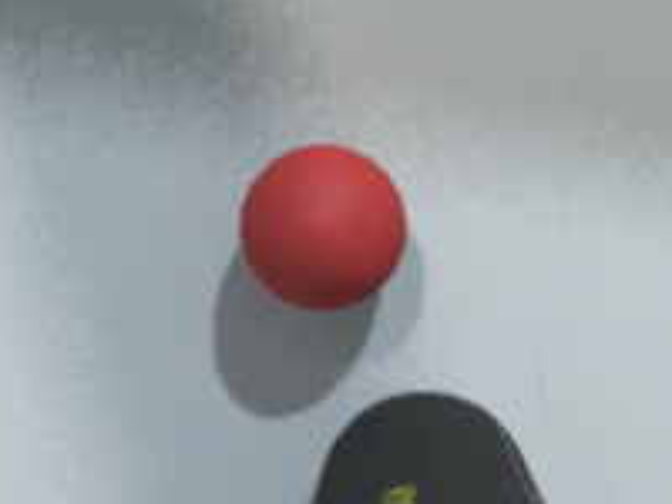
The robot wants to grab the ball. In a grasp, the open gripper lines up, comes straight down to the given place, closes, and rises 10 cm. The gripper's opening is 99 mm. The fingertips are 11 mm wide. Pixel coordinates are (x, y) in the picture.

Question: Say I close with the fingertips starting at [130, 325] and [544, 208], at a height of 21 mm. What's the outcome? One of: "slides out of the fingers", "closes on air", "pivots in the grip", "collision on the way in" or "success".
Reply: success
